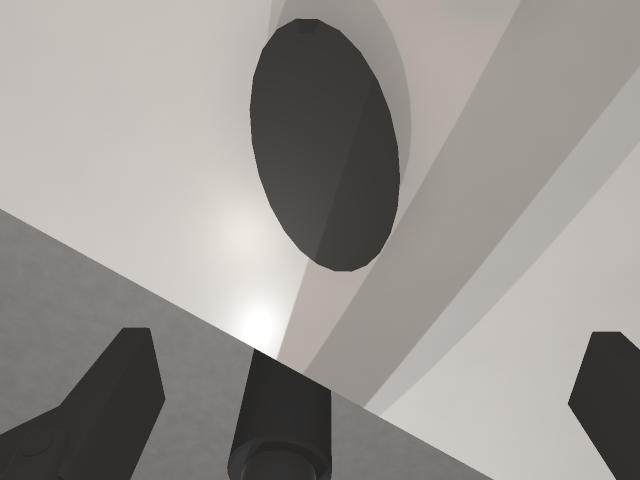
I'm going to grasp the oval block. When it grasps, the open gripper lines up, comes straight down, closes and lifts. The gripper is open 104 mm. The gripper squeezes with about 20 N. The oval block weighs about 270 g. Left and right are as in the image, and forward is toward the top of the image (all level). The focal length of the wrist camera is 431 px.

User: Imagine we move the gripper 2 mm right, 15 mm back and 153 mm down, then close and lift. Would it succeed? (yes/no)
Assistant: yes

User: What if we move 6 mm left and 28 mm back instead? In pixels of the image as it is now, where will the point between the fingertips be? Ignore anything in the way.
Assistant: (340, 445)

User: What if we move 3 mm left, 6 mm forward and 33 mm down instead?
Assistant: (351, 275)

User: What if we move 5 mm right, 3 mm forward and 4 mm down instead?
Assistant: (387, 349)

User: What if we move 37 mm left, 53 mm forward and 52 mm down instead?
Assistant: (238, 111)

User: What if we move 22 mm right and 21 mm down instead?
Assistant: (438, 317)

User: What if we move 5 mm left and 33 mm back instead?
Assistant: (344, 456)
